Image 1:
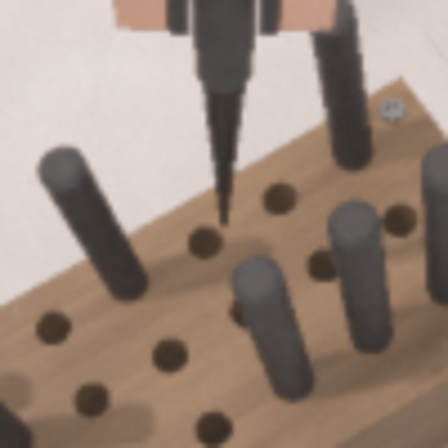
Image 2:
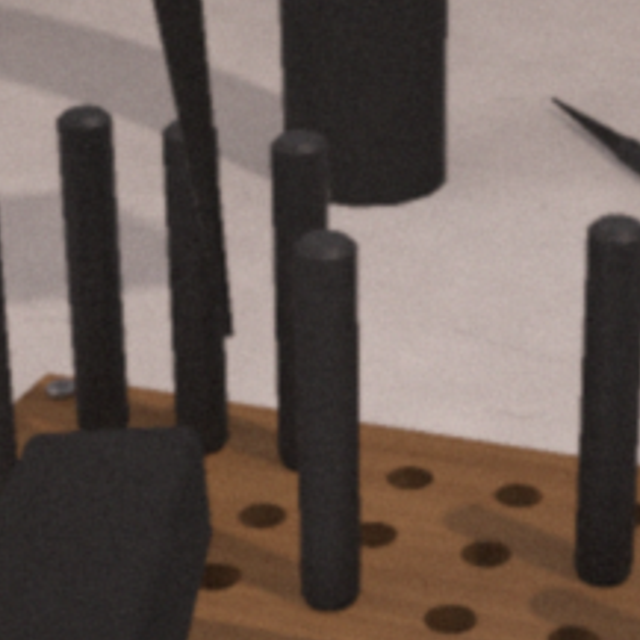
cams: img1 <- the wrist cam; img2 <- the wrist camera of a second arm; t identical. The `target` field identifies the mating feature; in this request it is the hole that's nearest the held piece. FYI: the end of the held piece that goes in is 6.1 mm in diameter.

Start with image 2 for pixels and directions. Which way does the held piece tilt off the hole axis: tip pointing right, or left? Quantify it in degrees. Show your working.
Tip at [229, 336]
30 mm back along its center line: [194, 107]
If it were straight, that would be at [221, 112]
The difference has a component of 27.6 px left
At about 8.3 px/mm, that's 27.6 / 8.3 = 3.3 mm
Its top leans asin(3.3 / 30) = 6° that way, so its tip points right
Answer: right, 6 degrees
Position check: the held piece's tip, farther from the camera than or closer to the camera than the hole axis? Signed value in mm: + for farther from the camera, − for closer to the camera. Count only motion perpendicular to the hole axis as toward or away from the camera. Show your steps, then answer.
Image 2: tip at [229, 336], hole at [262, 515]
Image 1: tip at [224, 223], hole at [248, 310]
Let g be the gap along the axis, d the offset away from image 2's camera, and s the offset to the right in image 2
s ≈ -3.5 mm
In image 2 it looks 22.6 mm out along the axis: 0.86 g + 0.51 d = 22.6
In image 1 it looks 14.2 mm out along the axis: 0.37 g - 0.77 d - 0.51 s = 14.2
Solving: g = 27.9 mm, d = -2.7 mm
Answer: -2.7
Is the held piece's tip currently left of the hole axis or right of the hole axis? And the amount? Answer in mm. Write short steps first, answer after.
Tip at [229, 336], hole at [262, 515]
Gap along the axis ≈ 27.9 mm
Pushed straight in, it lands at [236, 527]
Its miss has a component of 26.7 px left
Scale that way ≈ 7.6 px/mm
Offset = 26.7 / 7.6 = 3.5 mm
Answer: left, 3.5 mm
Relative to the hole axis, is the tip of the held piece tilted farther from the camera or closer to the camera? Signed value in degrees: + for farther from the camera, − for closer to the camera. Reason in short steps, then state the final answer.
If it were straight, the held piece would be seen about 64° from end-on
It's seen about 71° from end-on
Its top leans 71 - 64 = 7° farther from the camera, so its tip points closer to the camera
Answer: -7
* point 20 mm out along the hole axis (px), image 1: [231, 268]
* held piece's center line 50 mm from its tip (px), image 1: [224, 49]
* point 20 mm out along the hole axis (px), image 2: [258, 381]
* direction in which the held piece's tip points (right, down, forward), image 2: [0.11, 0.95, 0.28]
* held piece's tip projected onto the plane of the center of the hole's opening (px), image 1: [248, 287]
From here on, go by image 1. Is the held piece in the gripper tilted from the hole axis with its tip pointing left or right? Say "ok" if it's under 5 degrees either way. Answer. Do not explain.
left
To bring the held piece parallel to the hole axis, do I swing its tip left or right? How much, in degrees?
right, 9 degrees
